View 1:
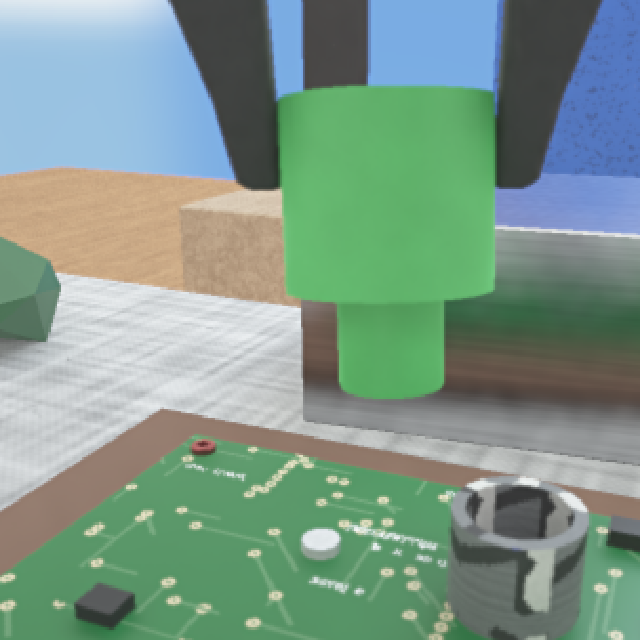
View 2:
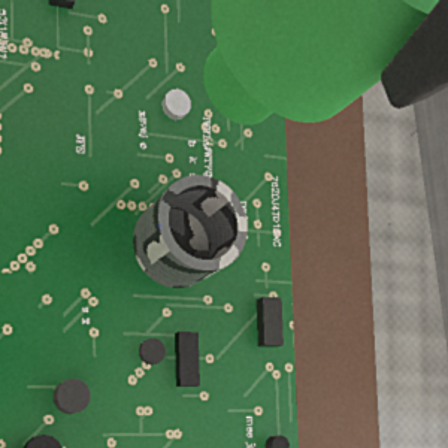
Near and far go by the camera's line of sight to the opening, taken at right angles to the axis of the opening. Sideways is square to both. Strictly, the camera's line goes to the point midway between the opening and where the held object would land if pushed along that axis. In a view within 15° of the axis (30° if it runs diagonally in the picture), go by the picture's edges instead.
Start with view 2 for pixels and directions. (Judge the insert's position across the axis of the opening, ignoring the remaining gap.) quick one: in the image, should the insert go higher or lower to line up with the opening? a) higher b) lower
b
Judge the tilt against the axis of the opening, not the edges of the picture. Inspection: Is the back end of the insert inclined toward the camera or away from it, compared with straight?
The back end is inclined 9° away from the camera.
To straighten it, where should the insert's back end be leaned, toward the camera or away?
It should be leaned toward the camera.
